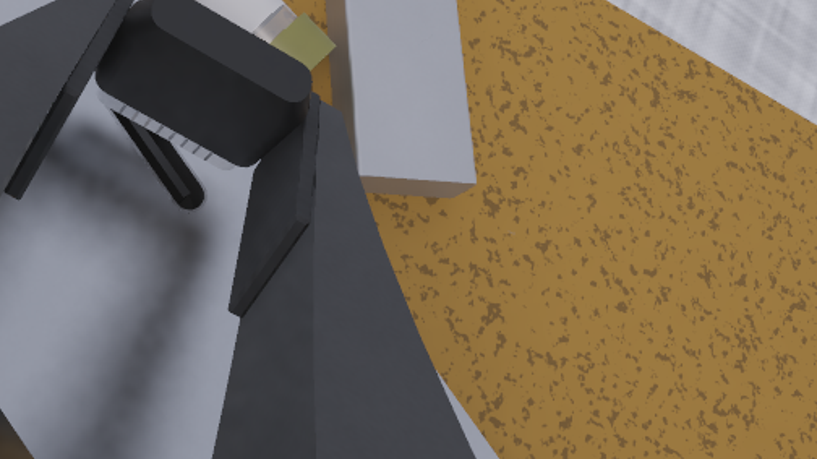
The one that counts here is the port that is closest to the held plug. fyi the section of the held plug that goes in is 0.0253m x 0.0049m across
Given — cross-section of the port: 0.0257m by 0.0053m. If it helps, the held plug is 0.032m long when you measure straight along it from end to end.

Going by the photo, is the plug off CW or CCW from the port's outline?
It's off 28° CCW.
